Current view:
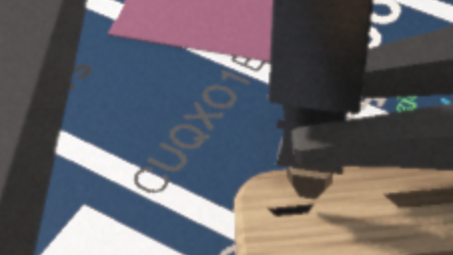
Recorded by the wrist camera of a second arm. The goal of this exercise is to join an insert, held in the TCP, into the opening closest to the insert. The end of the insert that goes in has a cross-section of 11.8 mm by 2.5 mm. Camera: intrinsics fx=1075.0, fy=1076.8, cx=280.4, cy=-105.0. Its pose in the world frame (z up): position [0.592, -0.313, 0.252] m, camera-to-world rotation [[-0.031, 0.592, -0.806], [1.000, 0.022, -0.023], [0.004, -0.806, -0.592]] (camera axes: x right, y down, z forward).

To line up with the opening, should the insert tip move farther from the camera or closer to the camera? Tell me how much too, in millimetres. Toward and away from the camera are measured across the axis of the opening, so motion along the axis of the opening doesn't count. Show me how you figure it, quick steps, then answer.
Leading end at [307, 196], opening at [291, 210]
Gap along the axis ≈ 5.2 mm
Pushed straight in, it lands at [307, 209]
Its miss has a component of 1.5 px farther from the camera
Scale that way ≈ 3.16 px/mm
Offset = 1.5 / 3.16 = 0.5 mm
=> Closer, 0.5 mm

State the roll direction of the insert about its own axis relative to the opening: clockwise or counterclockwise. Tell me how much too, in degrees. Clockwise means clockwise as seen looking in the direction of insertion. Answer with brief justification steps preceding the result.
Across its leading end, its midline runs from [296, 195] to [318, 198]
Matched to the opening, that would run from [296, 197] to [318, 195]
So it's rolled about 15° clockwise
=> Clockwise, 15°

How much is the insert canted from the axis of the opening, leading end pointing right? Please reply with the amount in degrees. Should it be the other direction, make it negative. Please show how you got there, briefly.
Leading end at [307, 196]
50 mm back along its center line: [319, 60]
If it were straight, that would be at [311, 58]
The difference has a component of 7.4 px right
At about 4.32 px/mm, that's 7.4 / 4.32 = 1.7 mm
Its tail end leans asin(1.7 / 50) = 2° that way, so its leading end points left
=> -2

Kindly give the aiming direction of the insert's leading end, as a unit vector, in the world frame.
[-0.01, -0.03, -1.00]

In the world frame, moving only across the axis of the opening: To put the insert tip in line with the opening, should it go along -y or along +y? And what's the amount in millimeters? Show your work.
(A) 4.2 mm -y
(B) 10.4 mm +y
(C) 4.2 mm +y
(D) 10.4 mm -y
Move right ≈ -4.2 mm, along [0.00, 1.00, 0.00]
Move farther from the camera ≈ -0.5 mm, along [-1.00, 0.00, 0.00]
y: -4.2 × 1.0 + -0.5 × 0.0 = -4.2 mm
=> A

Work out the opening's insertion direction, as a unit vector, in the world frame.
[0.00, 0.00, -1.00]

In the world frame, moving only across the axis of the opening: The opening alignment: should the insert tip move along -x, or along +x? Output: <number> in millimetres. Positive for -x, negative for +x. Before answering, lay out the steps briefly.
Move right ≈ -4.2 mm, along [0.00, 1.00, 0.00]
Move farther from the camera ≈ -0.5 mm, along [-1.00, 0.00, 0.00]
x: -4.2 × 0.0 + -0.5 × -1.0 = 0.5 mm
=> -0.5

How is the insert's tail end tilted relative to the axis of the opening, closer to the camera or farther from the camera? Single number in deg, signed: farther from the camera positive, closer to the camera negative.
-1

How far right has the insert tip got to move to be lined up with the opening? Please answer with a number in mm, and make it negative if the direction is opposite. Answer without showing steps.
-4.2

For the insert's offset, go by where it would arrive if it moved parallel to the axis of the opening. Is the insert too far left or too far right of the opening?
right
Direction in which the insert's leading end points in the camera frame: [-0.04, 0.80, 0.60]
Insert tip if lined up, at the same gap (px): [291, 197]
